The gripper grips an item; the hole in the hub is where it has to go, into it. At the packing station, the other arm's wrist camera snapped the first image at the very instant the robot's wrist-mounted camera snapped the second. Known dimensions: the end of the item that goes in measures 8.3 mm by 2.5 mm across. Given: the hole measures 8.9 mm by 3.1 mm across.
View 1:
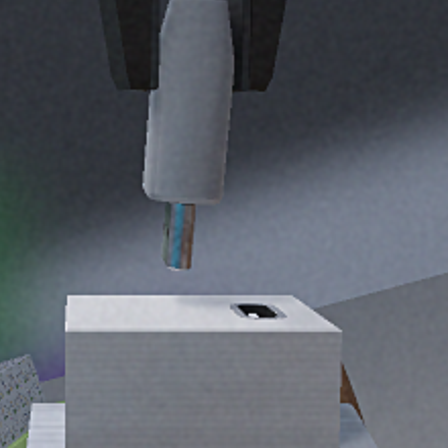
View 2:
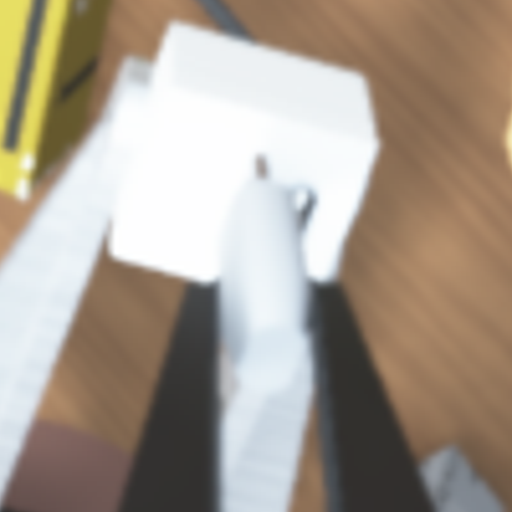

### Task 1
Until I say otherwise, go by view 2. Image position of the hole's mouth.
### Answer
[295, 220]
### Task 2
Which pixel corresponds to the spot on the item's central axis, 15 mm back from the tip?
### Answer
[261, 272]
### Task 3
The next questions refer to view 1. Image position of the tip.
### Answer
[175, 263]
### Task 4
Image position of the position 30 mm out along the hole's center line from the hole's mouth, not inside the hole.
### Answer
[261, 2]
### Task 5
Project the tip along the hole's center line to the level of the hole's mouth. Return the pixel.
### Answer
[175, 302]
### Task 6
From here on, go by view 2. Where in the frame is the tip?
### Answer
[250, 179]
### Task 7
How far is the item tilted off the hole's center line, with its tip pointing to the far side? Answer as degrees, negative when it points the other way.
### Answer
-5
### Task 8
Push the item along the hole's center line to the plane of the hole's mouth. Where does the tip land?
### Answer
[249, 159]
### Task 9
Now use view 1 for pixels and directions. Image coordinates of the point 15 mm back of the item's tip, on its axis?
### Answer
[187, 119]
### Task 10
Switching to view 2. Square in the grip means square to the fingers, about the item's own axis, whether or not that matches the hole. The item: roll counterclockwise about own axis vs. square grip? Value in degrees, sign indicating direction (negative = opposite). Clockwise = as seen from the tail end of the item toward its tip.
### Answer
-17
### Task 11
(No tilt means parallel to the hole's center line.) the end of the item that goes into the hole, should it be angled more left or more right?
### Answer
right
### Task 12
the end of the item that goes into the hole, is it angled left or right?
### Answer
left
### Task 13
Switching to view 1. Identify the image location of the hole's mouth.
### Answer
[257, 311]
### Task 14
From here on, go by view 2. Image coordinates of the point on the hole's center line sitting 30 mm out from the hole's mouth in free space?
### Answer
[312, 403]
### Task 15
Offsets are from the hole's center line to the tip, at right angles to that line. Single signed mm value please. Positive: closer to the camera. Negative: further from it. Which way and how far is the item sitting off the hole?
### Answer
8.5
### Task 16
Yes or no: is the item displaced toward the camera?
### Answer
Yes
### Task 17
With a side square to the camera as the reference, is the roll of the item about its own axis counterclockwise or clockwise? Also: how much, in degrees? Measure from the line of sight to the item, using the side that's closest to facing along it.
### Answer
Clockwise, 23°
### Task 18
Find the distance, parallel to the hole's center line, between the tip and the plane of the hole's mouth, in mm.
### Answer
4.0 mm
